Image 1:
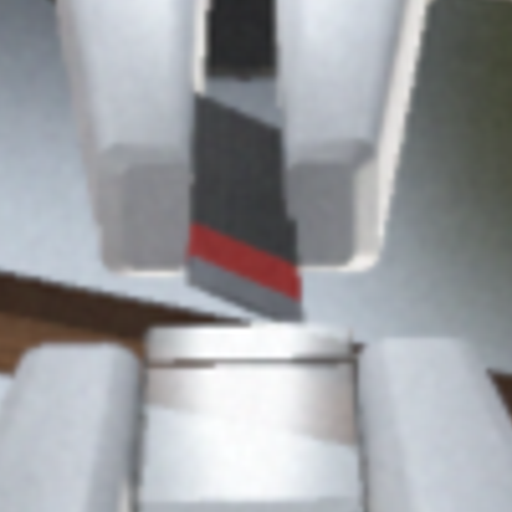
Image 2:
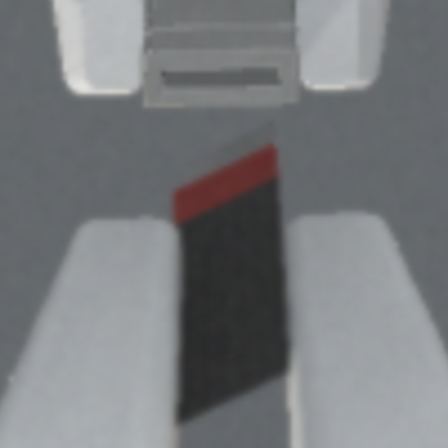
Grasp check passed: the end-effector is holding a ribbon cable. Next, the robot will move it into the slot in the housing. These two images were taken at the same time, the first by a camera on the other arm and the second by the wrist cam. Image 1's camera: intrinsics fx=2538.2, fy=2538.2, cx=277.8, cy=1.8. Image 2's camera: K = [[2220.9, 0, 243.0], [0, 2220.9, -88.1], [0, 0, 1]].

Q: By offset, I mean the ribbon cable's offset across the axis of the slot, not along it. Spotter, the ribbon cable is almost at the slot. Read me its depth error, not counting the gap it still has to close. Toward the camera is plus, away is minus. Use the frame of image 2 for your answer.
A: -1 mm

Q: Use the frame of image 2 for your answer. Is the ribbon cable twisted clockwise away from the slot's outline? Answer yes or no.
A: No

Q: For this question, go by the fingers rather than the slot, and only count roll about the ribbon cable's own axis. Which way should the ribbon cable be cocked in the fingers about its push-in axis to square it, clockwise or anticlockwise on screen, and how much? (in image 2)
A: clockwise, 26°

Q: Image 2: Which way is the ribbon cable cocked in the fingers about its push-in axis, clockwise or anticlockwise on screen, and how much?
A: anticlockwise, 26°
